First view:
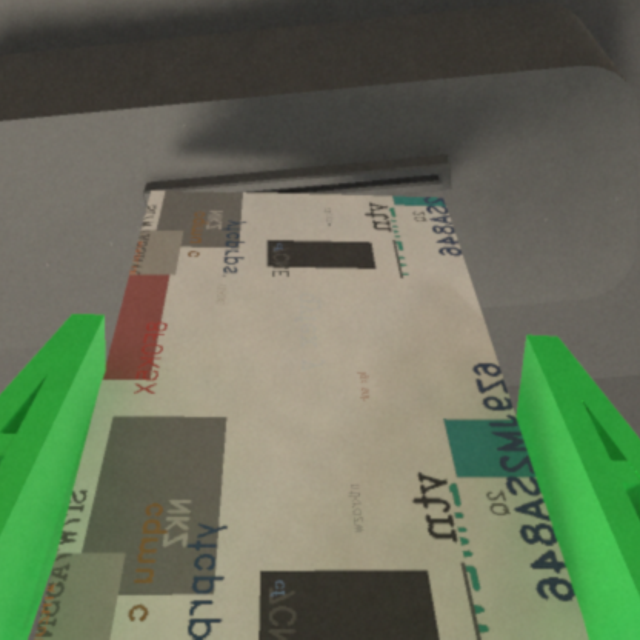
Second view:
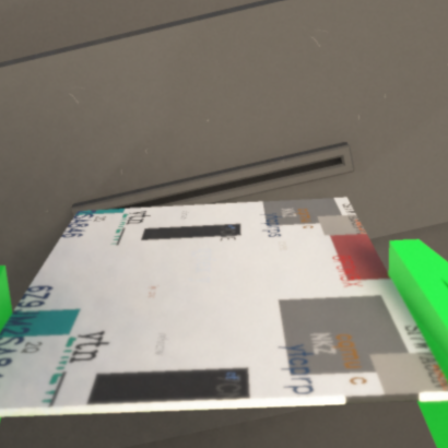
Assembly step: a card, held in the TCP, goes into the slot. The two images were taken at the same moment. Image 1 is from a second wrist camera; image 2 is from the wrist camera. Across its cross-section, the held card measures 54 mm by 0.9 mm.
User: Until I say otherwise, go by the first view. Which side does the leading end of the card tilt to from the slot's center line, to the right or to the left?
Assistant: left

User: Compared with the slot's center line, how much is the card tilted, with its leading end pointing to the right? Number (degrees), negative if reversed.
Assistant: -3.0

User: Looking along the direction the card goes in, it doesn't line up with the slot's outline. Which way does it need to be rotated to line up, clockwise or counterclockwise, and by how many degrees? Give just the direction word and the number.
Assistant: counterclockwise 9.4

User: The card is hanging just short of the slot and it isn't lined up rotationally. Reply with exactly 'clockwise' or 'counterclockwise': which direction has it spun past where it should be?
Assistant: clockwise

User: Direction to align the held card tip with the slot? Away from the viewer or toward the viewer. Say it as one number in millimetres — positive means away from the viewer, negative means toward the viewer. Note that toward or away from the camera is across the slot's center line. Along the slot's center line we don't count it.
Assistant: +2.1

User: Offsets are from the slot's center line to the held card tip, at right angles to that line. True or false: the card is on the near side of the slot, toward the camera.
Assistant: True

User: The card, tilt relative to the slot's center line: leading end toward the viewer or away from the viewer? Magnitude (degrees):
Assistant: 0.8° away
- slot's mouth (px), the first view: (297, 191)
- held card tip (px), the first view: (298, 195)
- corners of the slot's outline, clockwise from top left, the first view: (160, 201), (434, 175), (434, 182), (161, 207)
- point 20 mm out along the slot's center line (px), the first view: (293, 252)
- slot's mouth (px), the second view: (211, 190)
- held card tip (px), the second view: (211, 206)
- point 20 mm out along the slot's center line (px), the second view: (215, 213)
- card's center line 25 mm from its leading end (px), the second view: (208, 242)
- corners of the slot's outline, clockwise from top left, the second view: (87, 215), (337, 158), (338, 165), (88, 221)
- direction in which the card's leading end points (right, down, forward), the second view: [0.04, -0.27, 0.96]
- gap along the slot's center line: 4.9 mm
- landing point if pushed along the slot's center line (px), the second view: (210, 200)
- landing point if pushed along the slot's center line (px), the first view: (299, 182)

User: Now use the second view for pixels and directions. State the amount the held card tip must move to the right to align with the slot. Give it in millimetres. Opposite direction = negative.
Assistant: +0.3
